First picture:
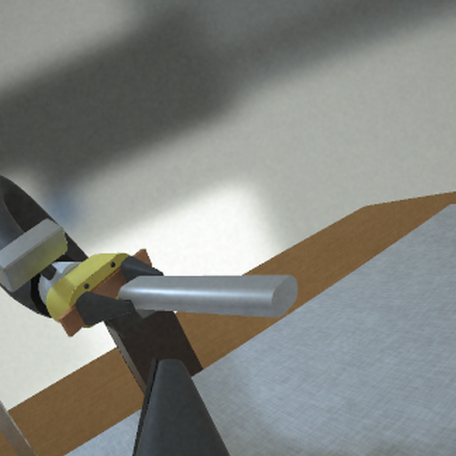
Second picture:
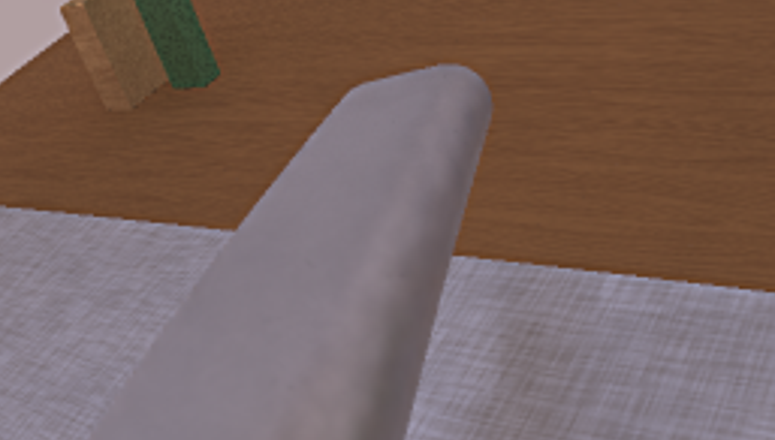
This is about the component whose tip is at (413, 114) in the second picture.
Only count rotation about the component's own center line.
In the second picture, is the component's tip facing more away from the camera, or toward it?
Away
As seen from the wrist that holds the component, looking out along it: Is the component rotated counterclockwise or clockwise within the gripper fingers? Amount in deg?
Counterclockwise, 9°
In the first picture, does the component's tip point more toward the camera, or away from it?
Toward
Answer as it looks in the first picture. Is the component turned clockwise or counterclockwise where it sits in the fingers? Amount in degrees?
Clockwise, 9°
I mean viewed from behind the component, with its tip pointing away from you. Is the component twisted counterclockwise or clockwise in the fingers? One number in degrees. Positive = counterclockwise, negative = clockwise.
9
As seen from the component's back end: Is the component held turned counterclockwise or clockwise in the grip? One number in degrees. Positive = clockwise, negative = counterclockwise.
-9
